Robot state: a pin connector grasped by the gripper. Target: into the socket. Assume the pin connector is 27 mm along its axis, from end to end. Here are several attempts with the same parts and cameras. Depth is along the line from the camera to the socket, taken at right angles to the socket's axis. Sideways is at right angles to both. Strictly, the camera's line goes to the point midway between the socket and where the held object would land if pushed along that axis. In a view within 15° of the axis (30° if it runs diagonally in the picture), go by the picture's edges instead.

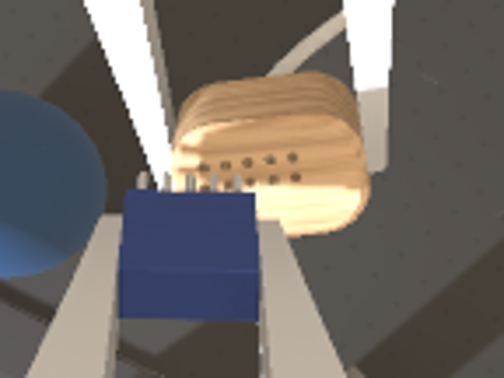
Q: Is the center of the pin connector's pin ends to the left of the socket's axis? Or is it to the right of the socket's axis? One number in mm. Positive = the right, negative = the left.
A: -8.8

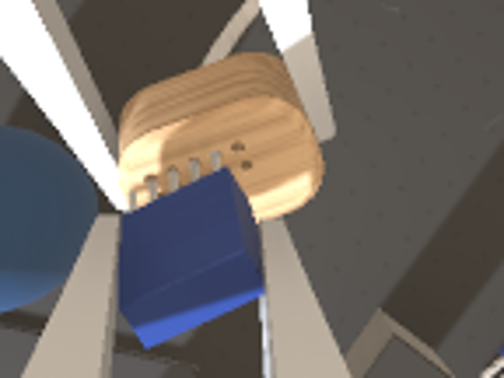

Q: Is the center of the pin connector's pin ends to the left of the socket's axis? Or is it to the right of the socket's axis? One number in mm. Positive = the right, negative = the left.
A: -3.1

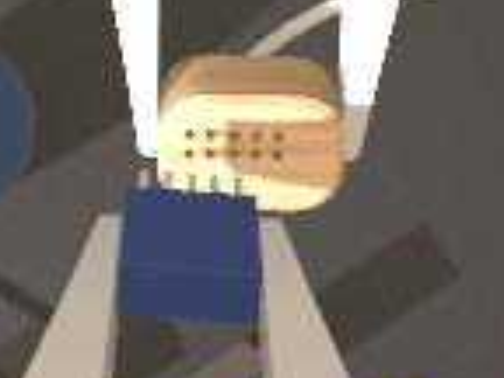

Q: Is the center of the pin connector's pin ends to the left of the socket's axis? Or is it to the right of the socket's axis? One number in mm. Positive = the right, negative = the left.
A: -6.8

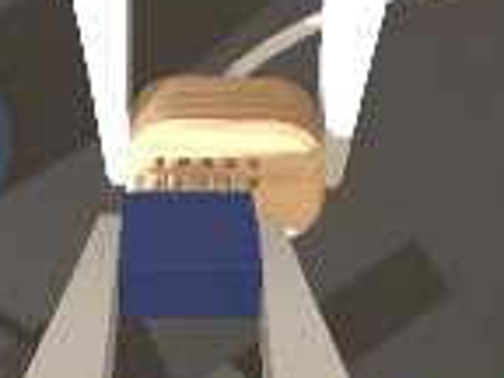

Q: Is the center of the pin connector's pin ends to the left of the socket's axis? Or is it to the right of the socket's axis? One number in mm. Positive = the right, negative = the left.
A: -3.1

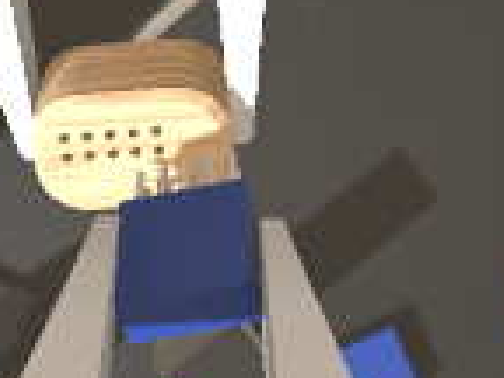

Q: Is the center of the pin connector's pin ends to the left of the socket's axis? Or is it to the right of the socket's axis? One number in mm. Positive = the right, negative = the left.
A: +11.7

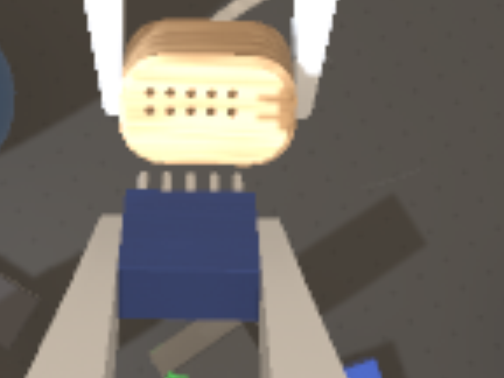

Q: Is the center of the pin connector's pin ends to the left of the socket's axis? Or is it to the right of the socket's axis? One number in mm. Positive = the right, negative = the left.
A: 0.0

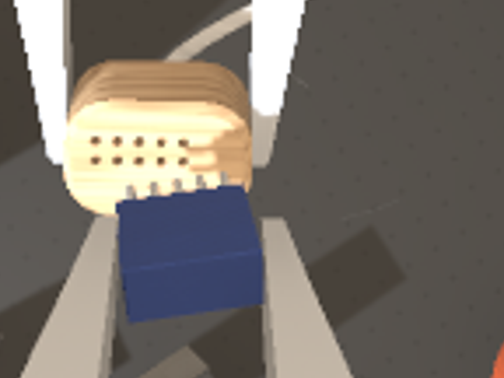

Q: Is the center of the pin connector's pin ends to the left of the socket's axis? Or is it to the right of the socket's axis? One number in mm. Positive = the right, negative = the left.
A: +6.3

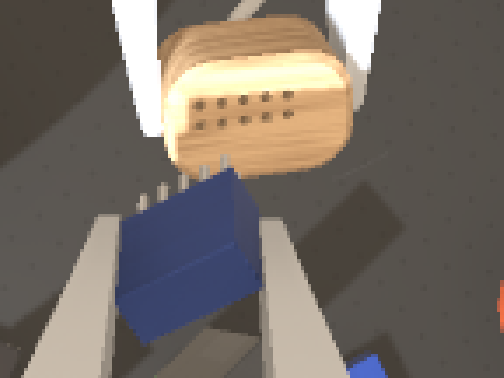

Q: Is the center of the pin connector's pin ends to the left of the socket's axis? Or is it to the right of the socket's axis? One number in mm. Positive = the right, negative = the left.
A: -12.1
